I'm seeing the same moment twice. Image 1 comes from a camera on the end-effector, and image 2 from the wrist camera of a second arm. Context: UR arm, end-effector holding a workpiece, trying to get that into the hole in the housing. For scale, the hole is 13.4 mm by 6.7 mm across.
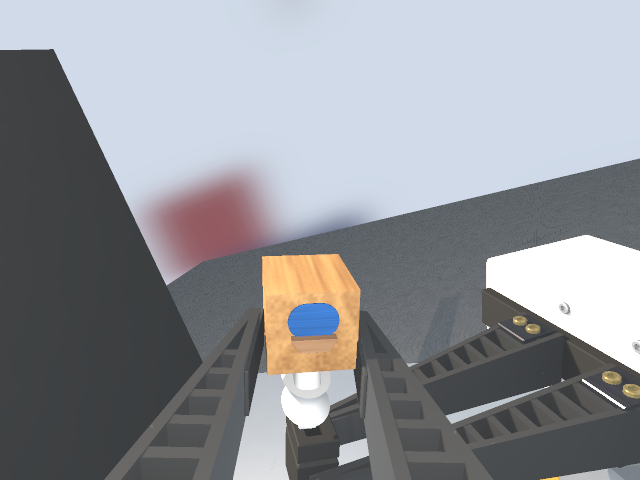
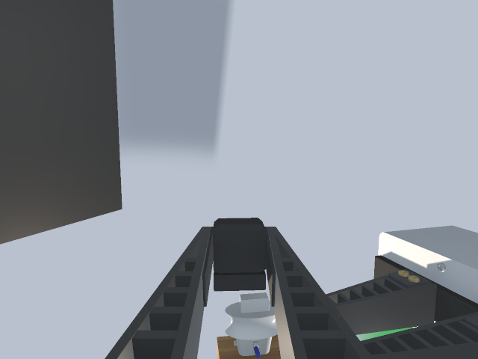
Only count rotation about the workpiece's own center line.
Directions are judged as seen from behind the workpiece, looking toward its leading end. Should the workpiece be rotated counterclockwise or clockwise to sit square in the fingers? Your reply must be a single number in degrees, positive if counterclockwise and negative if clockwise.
-8
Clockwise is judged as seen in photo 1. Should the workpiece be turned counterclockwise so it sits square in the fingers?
no
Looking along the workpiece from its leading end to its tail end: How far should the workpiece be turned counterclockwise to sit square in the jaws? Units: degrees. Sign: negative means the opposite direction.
8
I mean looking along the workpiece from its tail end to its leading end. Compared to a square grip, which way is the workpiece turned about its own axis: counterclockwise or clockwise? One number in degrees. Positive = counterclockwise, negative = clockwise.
8
